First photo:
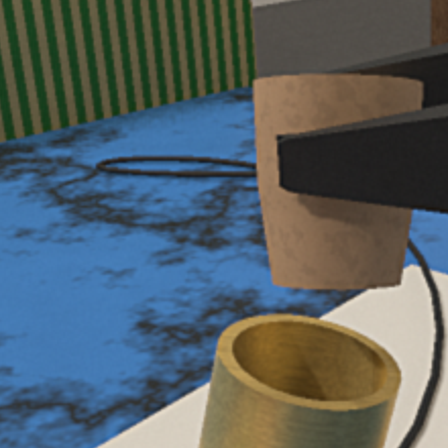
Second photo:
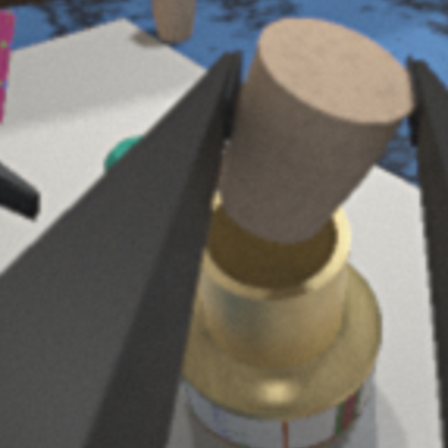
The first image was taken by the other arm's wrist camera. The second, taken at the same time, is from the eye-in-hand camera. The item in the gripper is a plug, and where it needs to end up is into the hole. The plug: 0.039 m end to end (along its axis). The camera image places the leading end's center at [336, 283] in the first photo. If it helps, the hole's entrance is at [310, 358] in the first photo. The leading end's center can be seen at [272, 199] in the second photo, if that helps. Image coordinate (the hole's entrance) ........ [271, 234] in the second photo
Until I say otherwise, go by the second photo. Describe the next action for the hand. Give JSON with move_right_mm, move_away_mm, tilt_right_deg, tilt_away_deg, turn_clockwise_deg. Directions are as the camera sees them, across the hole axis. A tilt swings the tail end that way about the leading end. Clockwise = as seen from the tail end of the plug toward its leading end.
{"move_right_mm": -0.4, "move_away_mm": 2.0, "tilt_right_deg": -20, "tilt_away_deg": -8, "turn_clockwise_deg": 0}
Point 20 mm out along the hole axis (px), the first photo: [330, 268]
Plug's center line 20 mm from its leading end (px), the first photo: [337, 180]
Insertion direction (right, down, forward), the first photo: [-0.21, 0.91, 0.36]
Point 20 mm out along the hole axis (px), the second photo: [269, 184]
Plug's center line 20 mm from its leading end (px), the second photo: [304, 136]
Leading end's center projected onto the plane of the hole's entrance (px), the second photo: [273, 240]
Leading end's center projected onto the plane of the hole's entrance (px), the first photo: [319, 358]

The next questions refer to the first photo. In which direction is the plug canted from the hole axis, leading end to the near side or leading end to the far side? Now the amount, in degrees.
18.4 degrees to the near side
